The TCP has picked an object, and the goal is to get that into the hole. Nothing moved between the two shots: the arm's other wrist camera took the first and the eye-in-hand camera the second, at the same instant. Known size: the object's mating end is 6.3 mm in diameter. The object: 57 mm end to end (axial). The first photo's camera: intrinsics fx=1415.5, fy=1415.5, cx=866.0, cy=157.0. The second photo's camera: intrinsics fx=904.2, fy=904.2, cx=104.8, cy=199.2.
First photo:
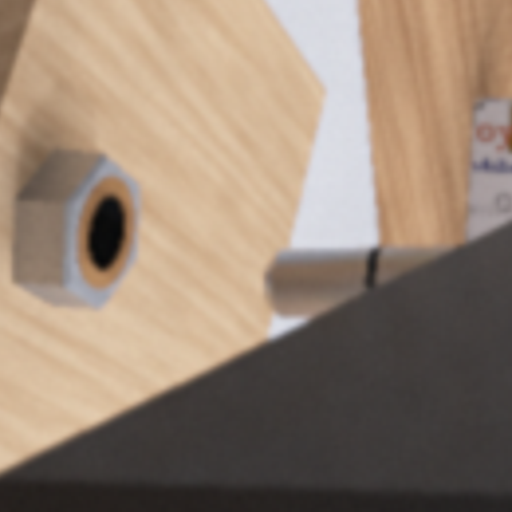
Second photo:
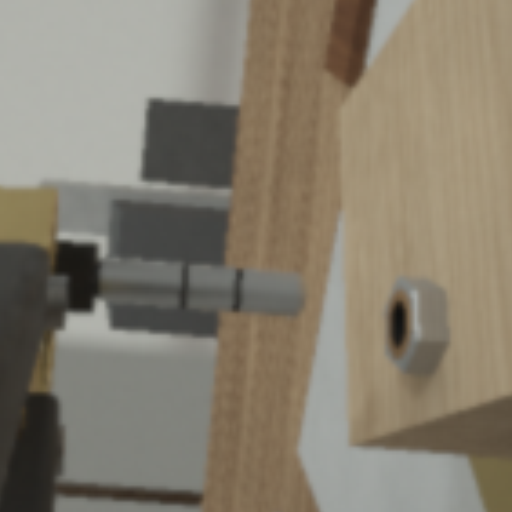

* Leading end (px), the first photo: [271, 284]
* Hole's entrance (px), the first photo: [106, 232]
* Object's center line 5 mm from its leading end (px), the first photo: [328, 282]
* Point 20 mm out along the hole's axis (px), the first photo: [331, 251]
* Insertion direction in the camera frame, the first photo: [-1.00, -0.09, -0.03]
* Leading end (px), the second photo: [304, 295]
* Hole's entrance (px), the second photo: [398, 323]
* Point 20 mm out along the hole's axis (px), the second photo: [262, 312]
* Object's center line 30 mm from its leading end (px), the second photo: [95, 278]
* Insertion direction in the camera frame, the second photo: [1.00, 0.09, 0.03]
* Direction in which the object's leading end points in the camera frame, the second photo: [0.99, 0.07, -0.10]
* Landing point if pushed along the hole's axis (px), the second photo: [405, 304]
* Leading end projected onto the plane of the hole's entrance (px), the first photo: [108, 270]

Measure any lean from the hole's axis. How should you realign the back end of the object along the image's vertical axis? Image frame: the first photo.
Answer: Tilt it down

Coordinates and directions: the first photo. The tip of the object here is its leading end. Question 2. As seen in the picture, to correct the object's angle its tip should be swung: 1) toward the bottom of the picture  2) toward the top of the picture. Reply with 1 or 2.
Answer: 2
